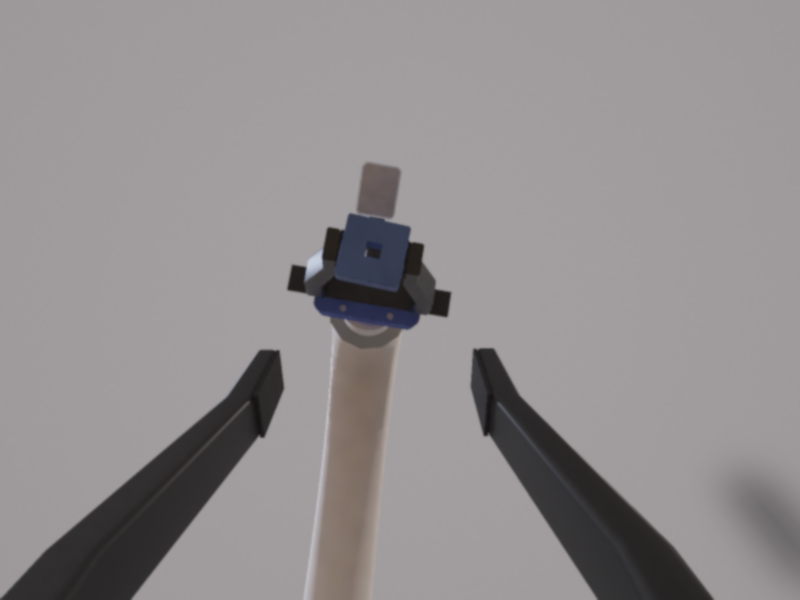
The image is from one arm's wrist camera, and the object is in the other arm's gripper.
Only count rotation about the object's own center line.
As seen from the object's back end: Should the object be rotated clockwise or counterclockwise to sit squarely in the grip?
Clockwise
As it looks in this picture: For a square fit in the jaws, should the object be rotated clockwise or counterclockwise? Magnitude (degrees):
Counterclockwise, 3°
